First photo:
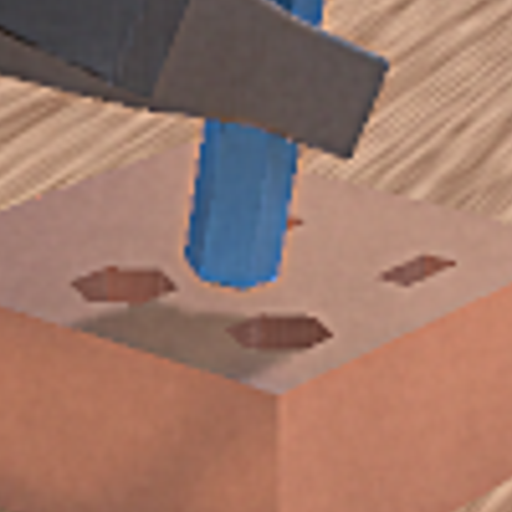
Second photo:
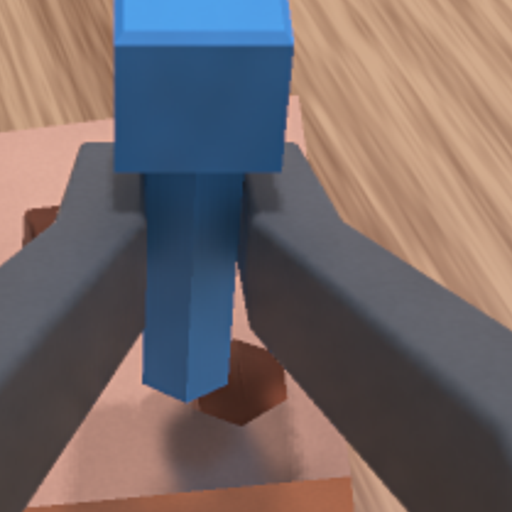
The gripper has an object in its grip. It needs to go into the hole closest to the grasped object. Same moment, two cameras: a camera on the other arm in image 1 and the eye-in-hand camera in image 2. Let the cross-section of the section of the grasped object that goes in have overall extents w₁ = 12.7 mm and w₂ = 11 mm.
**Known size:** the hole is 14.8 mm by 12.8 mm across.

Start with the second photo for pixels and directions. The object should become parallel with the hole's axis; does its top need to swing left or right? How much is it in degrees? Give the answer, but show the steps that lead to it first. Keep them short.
Lower end at (184, 367)
50 mm back along its center line: (197, 69)
If it were straight, that would be at (122, 89)
The difference has a component of 77.4 px right
At about 9.31 px/mm, that's 77.4 / 9.31 = 8.3 mm
Its top leans asin(8.3 / 50) = 10° that way, so its lower end points left
So: 10 deg left
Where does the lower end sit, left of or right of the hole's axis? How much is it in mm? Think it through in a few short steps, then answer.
Lower end at (184, 367), hole at (238, 381)
Gap along the axis ≈ 7.6 mm
Pushed straight in, it lands at (191, 401)
Its miss has a component of 49.5 px left
Scale that way ≈ 7.37 px/mm
Offset = 49.5 / 7.37 = 6.7 mm
So: 6.7 mm left
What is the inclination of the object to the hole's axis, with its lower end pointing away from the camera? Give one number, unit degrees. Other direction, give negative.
-2
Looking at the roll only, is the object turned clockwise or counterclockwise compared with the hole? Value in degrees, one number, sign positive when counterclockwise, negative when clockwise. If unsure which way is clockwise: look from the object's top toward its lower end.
0
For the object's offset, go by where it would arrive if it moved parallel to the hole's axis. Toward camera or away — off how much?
1.8 mm toward the camera.
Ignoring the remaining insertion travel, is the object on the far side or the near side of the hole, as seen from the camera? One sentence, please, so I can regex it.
It is on the near side.
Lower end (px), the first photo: (230, 271)
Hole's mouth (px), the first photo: (280, 332)
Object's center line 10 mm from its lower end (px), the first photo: (241, 201)
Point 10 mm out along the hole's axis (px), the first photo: (280, 260)
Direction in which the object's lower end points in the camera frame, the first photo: [-0.15, 0.81, 0.56]
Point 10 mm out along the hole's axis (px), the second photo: (230, 336)
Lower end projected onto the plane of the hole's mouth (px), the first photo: (230, 326)
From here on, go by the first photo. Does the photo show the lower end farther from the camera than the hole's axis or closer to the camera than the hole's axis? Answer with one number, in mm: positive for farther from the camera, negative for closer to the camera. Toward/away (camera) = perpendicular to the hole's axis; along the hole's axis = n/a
2.2
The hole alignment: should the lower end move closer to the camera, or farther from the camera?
Closer
